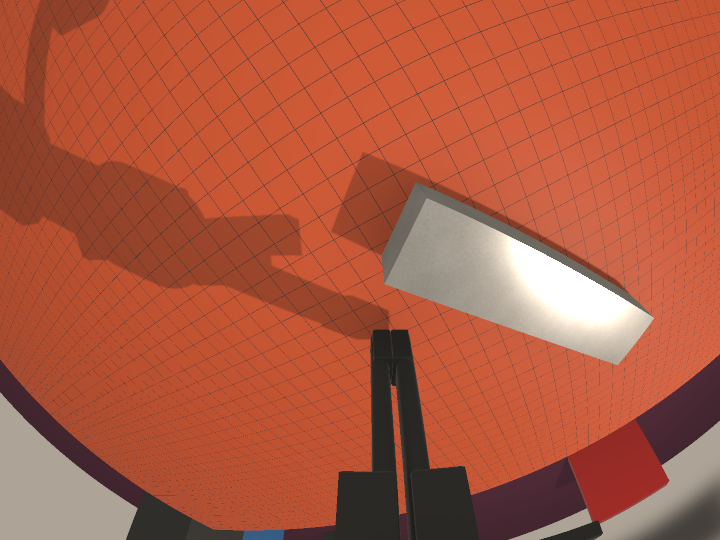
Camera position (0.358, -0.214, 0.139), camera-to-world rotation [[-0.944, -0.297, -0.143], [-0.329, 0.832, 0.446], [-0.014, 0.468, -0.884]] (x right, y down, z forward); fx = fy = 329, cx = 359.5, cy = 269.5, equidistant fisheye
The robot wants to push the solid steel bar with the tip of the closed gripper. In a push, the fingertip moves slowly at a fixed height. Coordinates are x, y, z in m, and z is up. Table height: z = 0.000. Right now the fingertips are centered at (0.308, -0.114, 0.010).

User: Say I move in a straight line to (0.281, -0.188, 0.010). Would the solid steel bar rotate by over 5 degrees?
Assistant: Yes.
